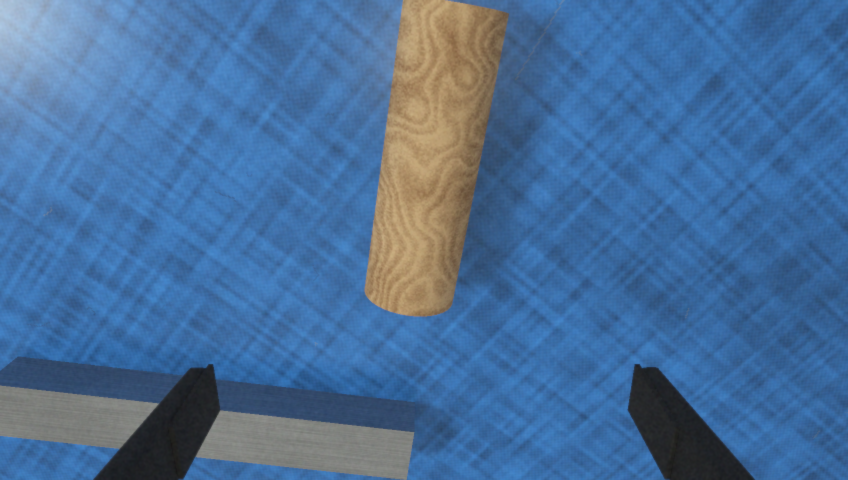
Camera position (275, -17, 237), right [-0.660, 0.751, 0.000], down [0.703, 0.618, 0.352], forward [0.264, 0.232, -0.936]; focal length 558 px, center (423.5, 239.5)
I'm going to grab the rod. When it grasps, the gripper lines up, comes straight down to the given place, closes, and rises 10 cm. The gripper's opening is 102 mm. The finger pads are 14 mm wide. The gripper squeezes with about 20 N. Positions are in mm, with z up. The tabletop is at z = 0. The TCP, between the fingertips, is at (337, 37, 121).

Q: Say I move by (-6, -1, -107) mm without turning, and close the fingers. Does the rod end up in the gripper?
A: Yes

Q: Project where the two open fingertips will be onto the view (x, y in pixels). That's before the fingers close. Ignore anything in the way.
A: (310, 225) and (551, 225)

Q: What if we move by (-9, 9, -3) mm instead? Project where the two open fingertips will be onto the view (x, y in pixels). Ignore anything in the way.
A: (269, 376) and (675, 376)

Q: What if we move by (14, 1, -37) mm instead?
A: (236, 346) and (559, 346)

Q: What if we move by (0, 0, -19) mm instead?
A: (241, 345) and (606, 345)

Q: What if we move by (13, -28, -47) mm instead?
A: (171, 277) and (490, 277)

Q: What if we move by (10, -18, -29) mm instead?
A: (181, 315) and (530, 315)

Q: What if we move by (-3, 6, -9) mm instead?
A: (254, 371) and (643, 371)

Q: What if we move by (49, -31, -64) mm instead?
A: (132, 318) and (411, 318)

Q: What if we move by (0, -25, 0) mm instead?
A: (129, 328) and (560, 328)
